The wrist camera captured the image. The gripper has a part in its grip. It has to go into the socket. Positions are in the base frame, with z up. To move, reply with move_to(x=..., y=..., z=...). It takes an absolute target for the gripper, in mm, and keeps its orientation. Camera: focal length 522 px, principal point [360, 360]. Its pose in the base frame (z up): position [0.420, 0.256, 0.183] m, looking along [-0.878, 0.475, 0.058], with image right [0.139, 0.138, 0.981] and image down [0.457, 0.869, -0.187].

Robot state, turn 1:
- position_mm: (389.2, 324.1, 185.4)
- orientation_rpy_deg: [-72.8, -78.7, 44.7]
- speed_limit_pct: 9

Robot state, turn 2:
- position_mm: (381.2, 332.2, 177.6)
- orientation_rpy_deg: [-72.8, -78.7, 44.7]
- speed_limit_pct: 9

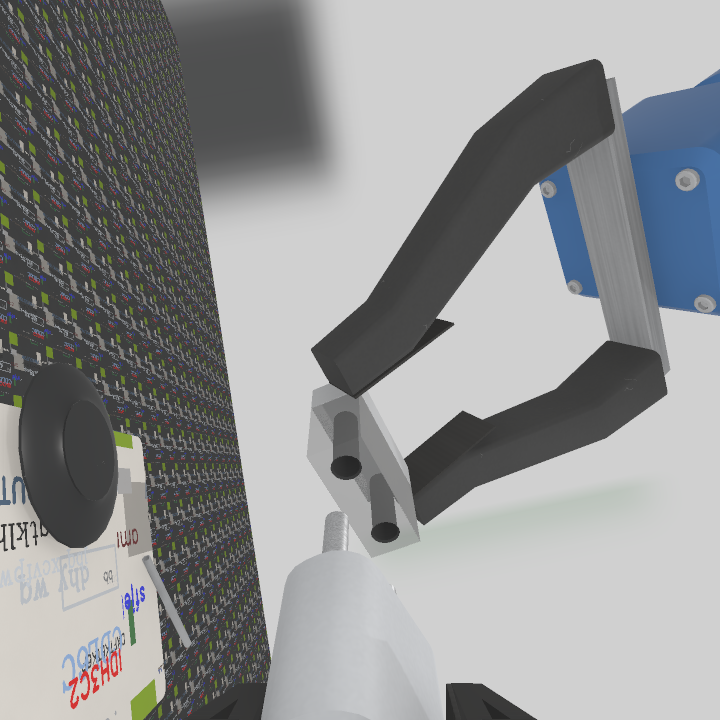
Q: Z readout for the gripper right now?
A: 177.6
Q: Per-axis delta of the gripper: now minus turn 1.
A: (-8.0, 8.1, -7.8)
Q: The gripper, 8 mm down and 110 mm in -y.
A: move_to(x=381.2, y=222.2, z=169.6)
